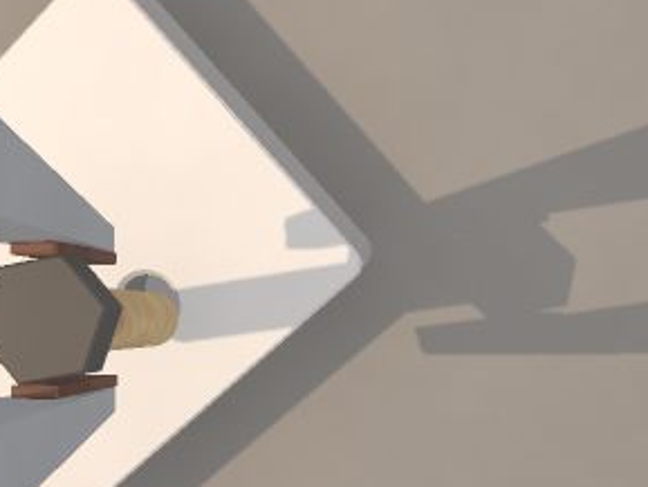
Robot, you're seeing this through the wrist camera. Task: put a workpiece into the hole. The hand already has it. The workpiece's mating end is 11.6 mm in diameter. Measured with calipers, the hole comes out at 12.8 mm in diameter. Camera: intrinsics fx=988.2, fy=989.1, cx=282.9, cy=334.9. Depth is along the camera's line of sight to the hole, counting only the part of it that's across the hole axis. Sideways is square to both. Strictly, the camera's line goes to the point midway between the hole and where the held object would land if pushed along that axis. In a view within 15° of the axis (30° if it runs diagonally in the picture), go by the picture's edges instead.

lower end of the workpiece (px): (151, 319)
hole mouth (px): (146, 304)
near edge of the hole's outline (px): (170, 289)
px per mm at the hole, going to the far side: 4.3
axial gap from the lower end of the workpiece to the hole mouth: 5 mm
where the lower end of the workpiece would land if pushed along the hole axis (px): (158, 314)
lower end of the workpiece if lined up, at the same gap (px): (139, 308)

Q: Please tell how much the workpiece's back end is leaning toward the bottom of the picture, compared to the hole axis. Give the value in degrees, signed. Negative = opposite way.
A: -9

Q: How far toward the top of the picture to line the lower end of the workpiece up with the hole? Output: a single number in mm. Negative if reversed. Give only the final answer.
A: +3

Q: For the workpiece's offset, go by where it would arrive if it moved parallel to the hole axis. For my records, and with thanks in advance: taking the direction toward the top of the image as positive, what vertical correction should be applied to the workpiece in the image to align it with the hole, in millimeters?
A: +3 mm

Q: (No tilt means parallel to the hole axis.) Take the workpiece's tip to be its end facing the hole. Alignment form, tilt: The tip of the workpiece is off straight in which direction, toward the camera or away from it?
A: The tip is off straight by 7° away from the camera.

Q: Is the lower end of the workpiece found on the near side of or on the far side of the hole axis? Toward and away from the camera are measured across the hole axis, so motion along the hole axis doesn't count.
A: near side

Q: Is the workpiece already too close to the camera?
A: Yes
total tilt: 11°
